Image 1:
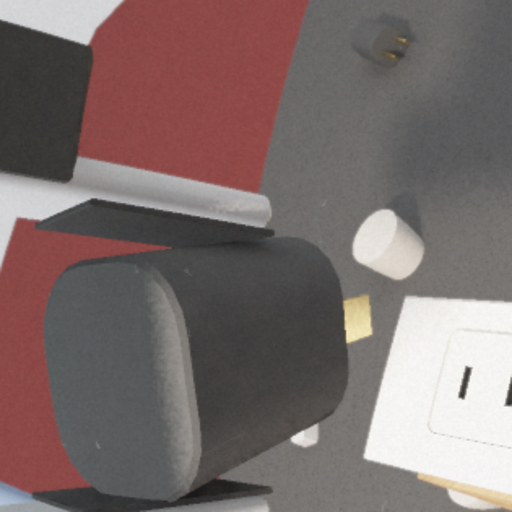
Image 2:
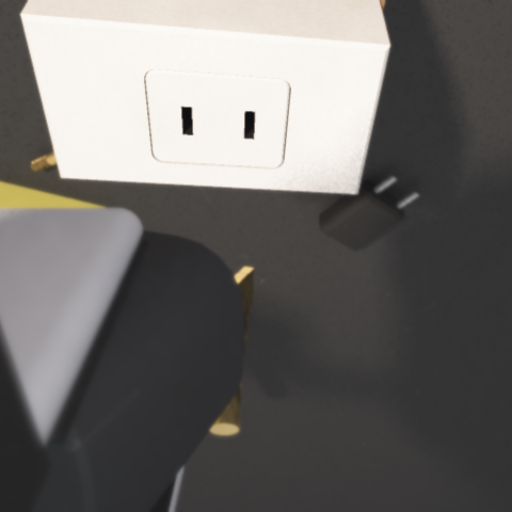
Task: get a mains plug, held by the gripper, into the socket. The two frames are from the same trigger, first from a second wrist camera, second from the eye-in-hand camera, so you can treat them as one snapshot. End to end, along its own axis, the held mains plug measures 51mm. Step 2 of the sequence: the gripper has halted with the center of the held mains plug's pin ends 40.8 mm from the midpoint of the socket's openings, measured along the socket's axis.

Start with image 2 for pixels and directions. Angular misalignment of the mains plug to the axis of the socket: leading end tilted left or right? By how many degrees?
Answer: 23.1 degrees right
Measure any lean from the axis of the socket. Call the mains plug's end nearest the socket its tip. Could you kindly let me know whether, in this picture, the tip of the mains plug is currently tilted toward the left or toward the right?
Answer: The tip is tilted toward the right.
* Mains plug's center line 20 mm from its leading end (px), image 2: [150, 332]
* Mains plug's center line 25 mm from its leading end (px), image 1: [244, 341]
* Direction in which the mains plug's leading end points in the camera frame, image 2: [0.28, -0.34, 0.90]
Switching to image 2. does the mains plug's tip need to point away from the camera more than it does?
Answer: no
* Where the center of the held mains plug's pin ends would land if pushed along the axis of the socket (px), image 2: [226, 128]
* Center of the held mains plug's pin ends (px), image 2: [213, 278]
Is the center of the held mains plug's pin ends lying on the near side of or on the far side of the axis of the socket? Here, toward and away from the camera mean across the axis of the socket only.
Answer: Far side
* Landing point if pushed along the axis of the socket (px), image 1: [483, 379]
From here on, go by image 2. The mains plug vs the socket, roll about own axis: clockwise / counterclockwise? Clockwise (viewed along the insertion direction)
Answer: Counterclockwise
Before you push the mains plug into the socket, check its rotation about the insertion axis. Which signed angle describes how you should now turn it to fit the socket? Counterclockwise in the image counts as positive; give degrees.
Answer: -6.2°
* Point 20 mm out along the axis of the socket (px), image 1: [421, 358]
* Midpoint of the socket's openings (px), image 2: [218, 123]
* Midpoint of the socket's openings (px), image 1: [488, 385]
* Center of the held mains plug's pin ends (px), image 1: [334, 315]
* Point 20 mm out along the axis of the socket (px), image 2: [212, 187]
